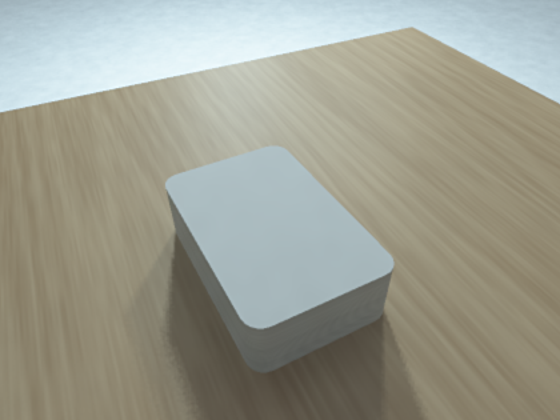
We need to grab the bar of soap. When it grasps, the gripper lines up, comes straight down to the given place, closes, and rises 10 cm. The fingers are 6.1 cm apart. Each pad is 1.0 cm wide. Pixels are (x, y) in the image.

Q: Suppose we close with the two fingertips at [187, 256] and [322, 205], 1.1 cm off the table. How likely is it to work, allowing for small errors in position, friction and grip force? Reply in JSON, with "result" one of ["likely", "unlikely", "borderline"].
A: {"result": "likely"}
